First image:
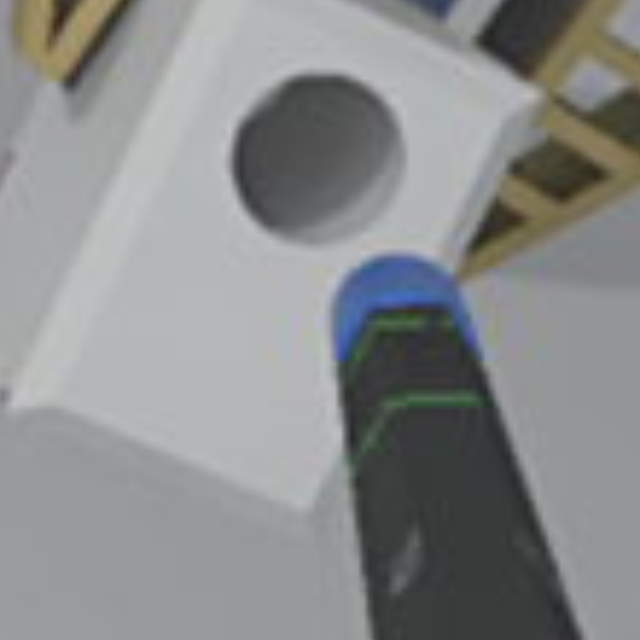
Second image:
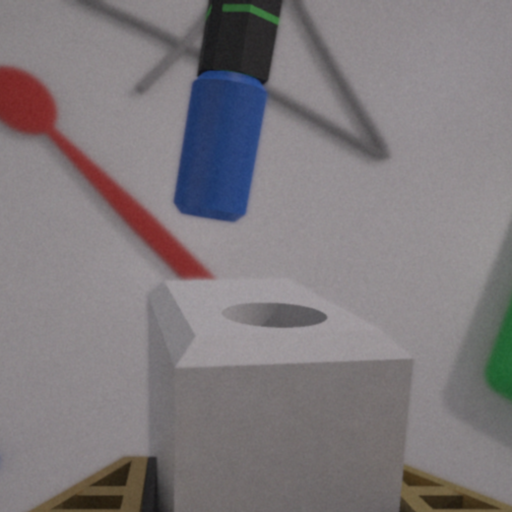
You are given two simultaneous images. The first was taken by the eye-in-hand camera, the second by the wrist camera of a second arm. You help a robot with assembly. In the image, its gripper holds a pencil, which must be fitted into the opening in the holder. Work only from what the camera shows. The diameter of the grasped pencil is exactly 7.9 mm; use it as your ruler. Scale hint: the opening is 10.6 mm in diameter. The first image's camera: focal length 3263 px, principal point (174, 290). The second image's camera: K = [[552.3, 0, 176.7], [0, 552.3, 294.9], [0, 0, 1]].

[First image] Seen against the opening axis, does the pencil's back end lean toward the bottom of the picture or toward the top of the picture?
up
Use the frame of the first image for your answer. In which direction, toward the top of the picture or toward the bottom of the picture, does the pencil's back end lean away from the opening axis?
up
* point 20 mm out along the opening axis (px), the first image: (383, 230)
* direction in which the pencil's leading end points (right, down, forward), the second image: [-0.16, 0.97, 0.17]
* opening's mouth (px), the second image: (273, 314)
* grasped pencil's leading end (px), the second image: (207, 218)
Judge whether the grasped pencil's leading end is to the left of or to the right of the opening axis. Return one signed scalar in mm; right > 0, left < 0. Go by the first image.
+3.0
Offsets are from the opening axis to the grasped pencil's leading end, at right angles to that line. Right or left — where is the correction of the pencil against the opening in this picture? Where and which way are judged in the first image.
Left
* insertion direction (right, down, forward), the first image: [-0.13, -0.23, 0.97]
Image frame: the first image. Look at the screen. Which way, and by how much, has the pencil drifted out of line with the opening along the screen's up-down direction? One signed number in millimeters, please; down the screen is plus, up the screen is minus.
+7.5 mm
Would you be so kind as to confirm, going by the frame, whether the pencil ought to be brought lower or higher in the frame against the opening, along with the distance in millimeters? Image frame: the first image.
Higher, 7.5 mm
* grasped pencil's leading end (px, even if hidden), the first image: (396, 317)
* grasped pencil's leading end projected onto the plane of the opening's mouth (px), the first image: (366, 281)
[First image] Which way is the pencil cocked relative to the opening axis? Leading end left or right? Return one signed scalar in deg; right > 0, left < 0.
+9
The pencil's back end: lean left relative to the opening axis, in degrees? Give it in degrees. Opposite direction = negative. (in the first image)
+9
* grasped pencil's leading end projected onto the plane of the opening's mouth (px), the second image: (206, 303)
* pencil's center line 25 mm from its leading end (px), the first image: (420, 411)
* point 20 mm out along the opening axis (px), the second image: (282, 106)
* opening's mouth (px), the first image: (318, 159)
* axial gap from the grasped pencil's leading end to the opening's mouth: 9.3 mm
